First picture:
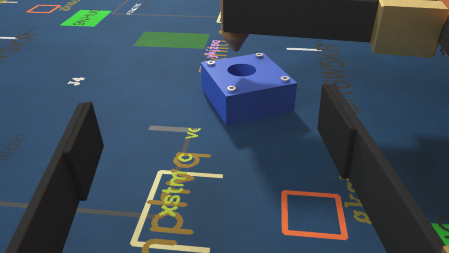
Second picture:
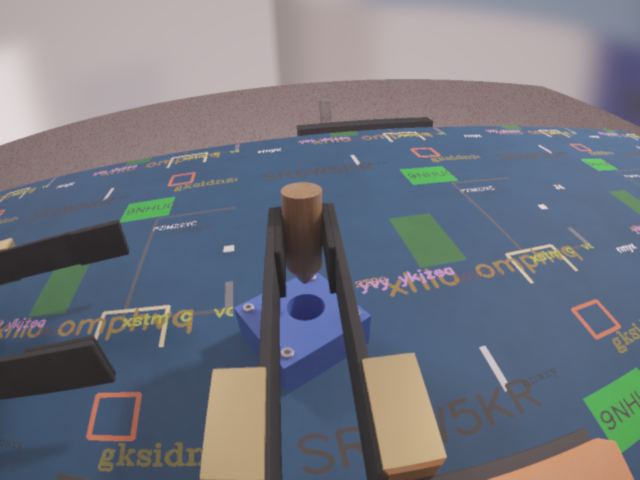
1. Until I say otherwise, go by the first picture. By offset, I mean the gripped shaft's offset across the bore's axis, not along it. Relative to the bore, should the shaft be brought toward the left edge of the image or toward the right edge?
It should be brought toward the right edge.
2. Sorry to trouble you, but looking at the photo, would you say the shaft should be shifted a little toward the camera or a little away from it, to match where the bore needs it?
toward
